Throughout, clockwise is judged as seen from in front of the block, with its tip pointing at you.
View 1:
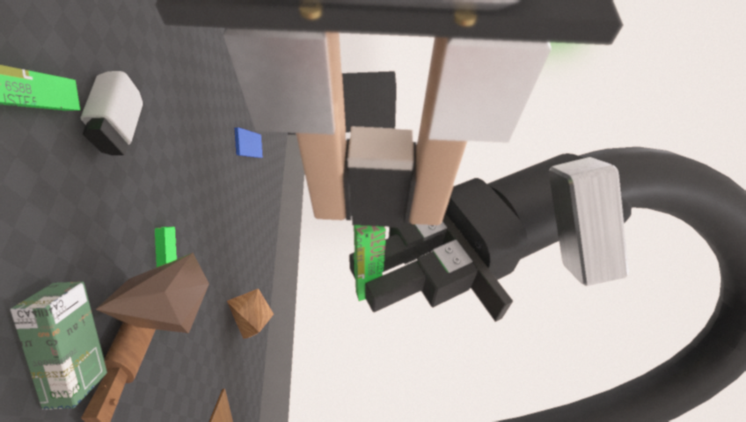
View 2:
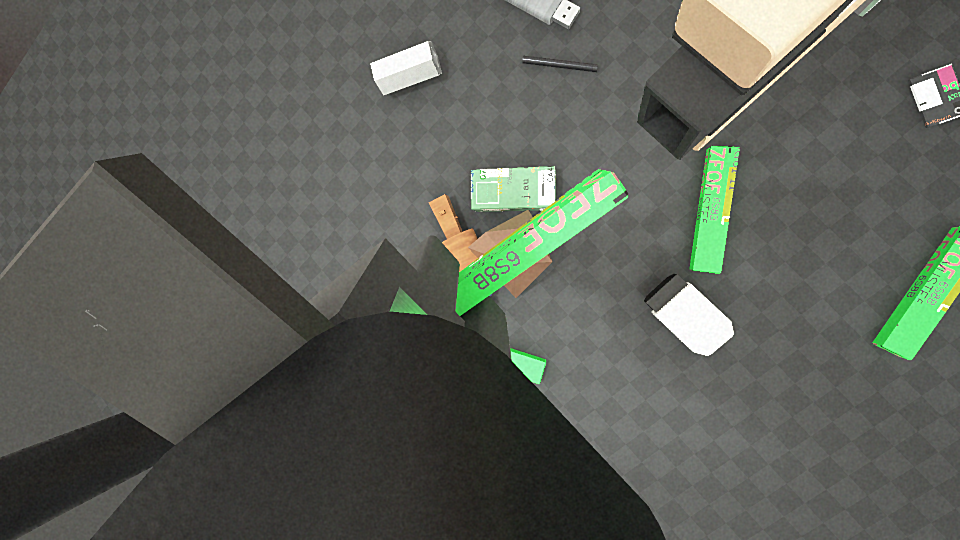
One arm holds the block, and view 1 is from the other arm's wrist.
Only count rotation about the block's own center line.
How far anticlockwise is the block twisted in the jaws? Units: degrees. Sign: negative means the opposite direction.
-9.3
